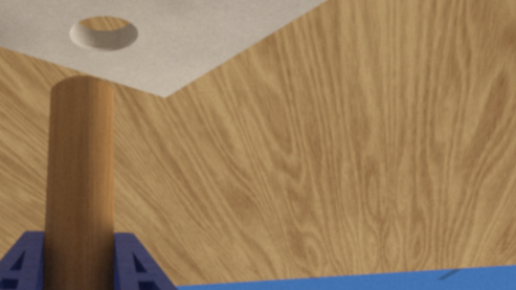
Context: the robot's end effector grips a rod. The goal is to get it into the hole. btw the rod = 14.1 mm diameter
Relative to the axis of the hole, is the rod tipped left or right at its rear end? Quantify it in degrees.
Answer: 0°
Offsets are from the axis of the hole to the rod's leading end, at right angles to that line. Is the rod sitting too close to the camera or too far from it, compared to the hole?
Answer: Too far
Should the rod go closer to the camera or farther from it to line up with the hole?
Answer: Closer
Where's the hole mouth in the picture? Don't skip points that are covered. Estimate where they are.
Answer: (103, 34)
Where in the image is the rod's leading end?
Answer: (82, 87)
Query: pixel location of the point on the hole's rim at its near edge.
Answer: (104, 17)
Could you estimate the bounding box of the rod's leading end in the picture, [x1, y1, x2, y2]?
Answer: [57, 75, 107, 98]
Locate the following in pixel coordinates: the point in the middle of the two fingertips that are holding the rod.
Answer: (78, 253)
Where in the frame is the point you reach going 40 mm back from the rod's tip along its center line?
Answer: (78, 267)
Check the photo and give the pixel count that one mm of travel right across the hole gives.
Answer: 4.4
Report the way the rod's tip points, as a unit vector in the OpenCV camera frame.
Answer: [0.01, -0.88, 0.48]
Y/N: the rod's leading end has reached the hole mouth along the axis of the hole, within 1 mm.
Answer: No
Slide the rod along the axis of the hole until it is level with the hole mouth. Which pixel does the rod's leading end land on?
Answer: (83, 44)
